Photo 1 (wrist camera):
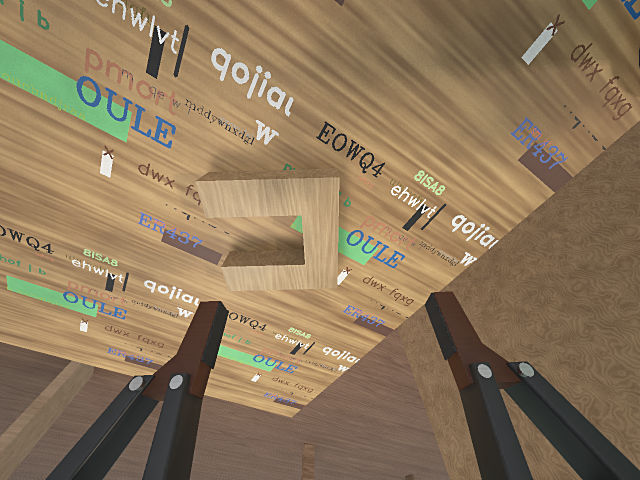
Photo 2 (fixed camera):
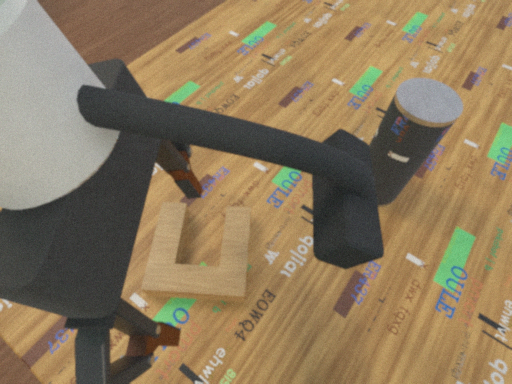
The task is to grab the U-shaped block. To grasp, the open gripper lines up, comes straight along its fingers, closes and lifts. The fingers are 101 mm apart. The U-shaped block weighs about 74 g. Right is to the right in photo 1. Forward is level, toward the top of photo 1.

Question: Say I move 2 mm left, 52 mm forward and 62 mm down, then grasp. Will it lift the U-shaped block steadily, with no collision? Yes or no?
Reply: No

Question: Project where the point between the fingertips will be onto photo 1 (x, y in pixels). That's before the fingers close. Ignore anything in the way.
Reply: [320, 165]
